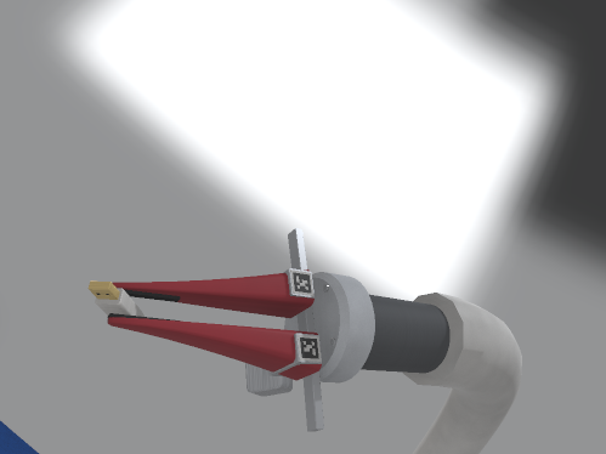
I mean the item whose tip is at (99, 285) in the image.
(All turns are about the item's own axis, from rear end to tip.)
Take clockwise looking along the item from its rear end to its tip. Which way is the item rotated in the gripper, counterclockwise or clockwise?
counterclockwise
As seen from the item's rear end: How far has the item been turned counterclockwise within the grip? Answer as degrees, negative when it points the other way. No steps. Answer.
11
